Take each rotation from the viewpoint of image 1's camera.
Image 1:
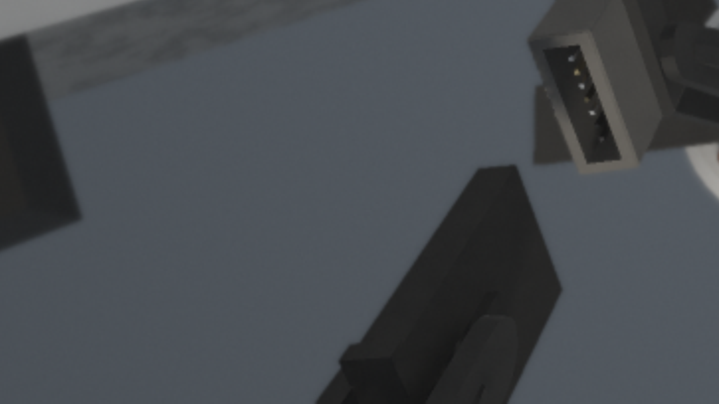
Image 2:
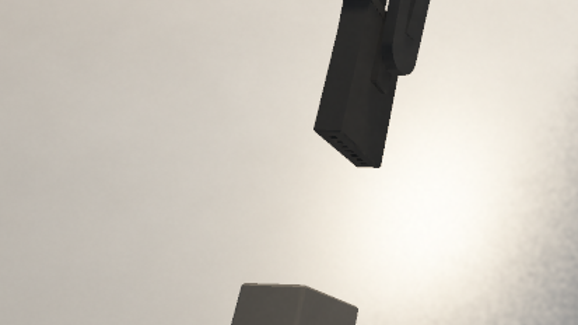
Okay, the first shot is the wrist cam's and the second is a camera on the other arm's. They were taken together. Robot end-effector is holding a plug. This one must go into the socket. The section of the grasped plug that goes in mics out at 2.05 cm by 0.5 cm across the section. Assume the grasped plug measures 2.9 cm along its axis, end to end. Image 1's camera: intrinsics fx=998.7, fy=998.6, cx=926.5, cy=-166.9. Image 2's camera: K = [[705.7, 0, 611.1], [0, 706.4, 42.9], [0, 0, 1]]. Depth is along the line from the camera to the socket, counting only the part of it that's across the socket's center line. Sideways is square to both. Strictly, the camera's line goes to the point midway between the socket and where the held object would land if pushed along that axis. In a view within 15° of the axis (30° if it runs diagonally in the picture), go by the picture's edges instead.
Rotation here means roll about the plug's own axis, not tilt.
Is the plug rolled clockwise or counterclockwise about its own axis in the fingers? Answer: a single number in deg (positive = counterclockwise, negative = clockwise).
10
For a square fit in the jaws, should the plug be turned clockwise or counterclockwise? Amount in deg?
10° clockwise
